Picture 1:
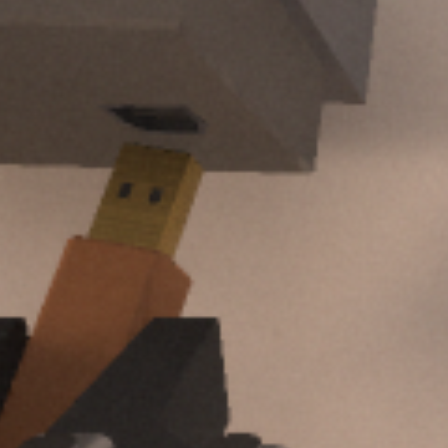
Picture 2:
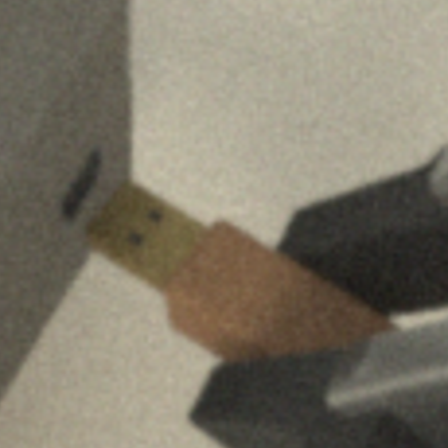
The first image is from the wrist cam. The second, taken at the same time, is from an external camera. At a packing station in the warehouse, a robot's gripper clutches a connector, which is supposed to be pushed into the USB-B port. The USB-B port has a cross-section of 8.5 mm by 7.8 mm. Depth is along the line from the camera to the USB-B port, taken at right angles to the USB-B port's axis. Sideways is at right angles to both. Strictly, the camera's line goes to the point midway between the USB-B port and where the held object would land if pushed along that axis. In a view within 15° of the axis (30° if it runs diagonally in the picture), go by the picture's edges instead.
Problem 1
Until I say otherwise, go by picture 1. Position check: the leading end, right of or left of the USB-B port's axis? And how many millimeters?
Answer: Right, 1.7 mm
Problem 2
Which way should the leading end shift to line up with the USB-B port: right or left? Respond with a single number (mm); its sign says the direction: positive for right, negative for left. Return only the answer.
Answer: -1.7
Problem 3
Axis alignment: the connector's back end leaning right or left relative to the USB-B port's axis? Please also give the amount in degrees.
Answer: Left, 10°
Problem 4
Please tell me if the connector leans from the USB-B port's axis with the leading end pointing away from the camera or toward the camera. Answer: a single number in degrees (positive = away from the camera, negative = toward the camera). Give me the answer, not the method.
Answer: +2
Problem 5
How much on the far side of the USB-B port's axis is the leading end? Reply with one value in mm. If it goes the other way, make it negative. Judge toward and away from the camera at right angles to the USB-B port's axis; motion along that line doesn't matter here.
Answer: +4.0
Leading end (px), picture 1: [168, 159]
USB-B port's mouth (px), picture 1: [159, 120]
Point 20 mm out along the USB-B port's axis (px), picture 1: [130, 294]
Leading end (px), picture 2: [108, 217]
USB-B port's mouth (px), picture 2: [81, 188]
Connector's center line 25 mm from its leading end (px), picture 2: [289, 331]
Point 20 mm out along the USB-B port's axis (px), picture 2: [241, 266]
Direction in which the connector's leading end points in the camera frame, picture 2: [-0.80, -0.47, 0.38]
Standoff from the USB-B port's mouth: 3.3 mm
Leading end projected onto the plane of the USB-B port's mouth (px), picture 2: [82, 205]
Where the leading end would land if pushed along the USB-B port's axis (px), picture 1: [173, 132]
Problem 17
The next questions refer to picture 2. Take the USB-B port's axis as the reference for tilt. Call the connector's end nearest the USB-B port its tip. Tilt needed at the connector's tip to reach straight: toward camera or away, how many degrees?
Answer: Toward, 8°
